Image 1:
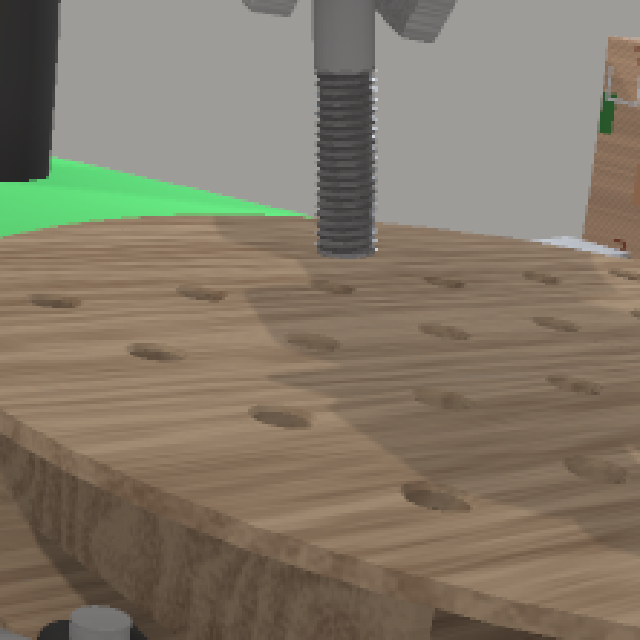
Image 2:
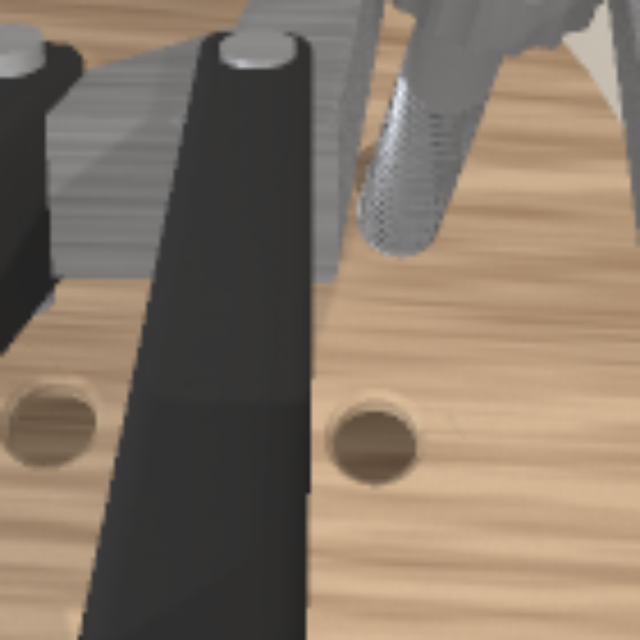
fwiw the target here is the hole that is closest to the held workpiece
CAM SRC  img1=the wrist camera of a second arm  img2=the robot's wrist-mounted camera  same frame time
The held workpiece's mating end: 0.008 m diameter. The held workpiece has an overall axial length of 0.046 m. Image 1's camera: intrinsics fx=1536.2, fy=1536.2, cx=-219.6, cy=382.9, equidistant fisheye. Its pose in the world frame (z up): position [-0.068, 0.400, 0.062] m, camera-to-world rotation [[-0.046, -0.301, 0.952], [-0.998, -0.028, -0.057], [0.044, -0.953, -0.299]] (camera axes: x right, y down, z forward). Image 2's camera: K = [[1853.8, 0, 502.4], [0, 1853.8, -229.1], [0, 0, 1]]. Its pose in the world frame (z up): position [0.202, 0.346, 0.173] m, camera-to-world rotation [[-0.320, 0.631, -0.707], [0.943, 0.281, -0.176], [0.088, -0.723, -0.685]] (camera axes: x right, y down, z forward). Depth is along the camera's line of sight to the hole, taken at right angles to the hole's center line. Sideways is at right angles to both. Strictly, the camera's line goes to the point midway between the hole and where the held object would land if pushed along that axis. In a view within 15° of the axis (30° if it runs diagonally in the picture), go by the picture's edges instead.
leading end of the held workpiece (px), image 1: (346,252)
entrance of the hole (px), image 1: (283,416)
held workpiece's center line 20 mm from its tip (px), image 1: (345,96)
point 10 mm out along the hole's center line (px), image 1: (293,345)
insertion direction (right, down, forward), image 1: [-0.04, 0.95, 0.30]
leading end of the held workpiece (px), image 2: (397,220)
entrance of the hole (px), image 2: (375,436)
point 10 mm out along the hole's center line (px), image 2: (380,385)
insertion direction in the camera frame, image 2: [-0.09, 0.72, 0.68]
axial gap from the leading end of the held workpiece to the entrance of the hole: 24.9 mm
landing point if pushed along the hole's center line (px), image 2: (385,357)
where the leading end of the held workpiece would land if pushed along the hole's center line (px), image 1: (319,436)

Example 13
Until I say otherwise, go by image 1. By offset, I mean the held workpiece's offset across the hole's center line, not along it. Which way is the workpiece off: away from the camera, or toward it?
toward

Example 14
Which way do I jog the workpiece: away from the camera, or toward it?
away

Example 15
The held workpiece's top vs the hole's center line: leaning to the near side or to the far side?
near side

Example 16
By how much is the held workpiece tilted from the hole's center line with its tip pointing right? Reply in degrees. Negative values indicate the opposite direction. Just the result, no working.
+7

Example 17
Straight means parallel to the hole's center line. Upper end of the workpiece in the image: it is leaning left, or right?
left

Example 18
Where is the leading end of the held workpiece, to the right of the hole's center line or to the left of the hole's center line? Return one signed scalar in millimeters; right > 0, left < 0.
+5.3

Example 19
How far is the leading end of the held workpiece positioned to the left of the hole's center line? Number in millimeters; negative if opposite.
-5.3
